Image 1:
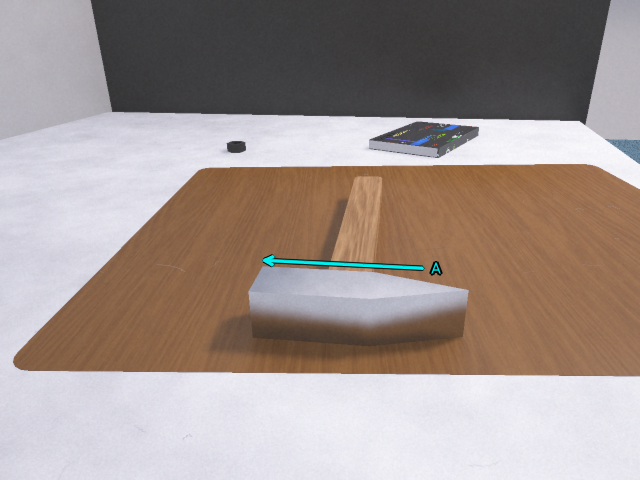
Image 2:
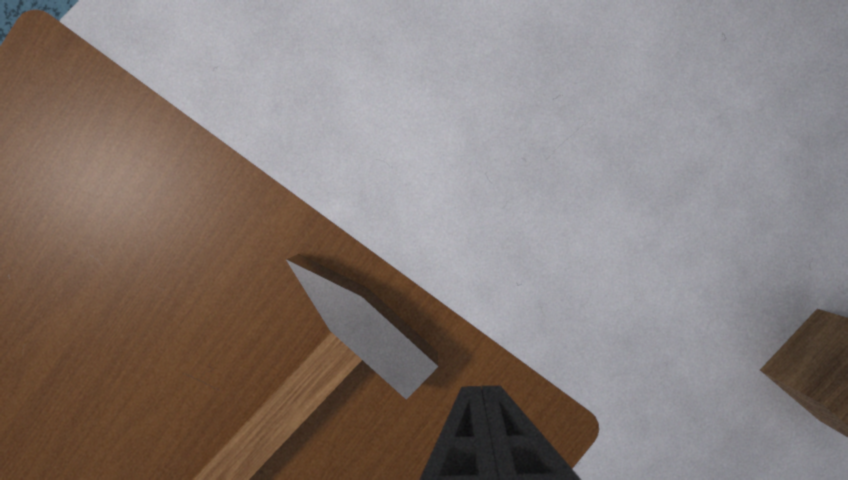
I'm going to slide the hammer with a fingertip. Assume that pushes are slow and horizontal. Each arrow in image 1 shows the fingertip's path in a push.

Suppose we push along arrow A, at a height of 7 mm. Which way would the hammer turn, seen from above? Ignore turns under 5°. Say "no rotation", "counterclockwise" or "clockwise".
counterclockwise

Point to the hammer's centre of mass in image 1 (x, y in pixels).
(341, 294)
